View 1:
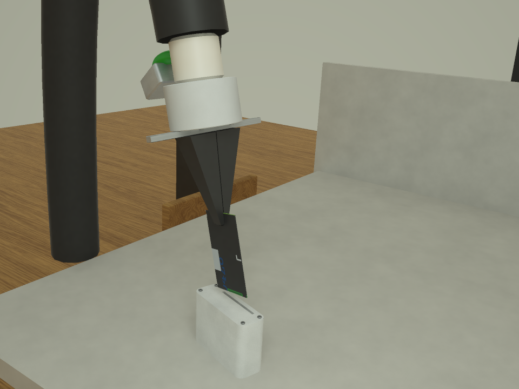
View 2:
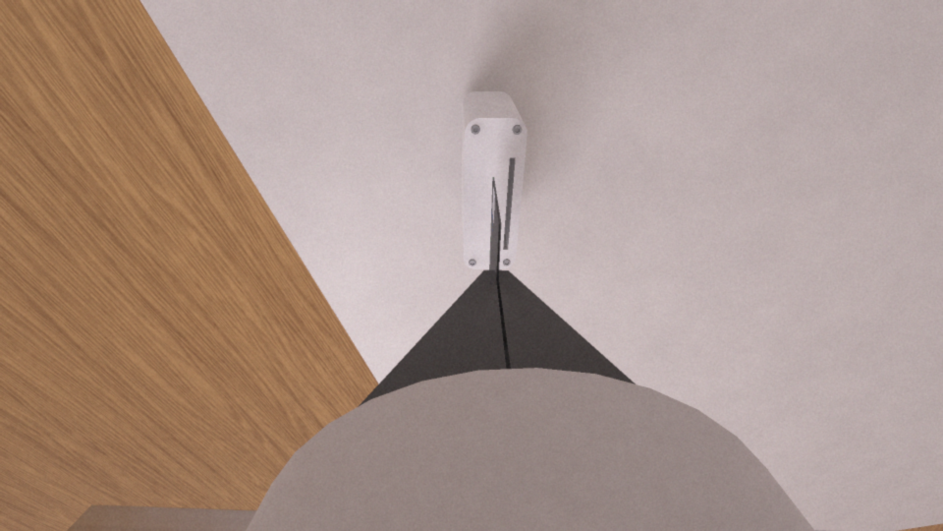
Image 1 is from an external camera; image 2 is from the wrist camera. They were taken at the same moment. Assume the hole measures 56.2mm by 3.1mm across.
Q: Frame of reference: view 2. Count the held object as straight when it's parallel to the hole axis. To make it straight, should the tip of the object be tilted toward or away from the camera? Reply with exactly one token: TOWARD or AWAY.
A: TOWARD

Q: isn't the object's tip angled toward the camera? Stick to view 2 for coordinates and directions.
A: no

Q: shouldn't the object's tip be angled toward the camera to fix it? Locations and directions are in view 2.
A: yes

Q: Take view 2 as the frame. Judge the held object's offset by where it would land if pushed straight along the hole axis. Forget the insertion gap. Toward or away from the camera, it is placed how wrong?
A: Too far away from the camera

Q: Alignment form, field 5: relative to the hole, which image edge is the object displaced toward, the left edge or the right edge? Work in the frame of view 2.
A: Left edge
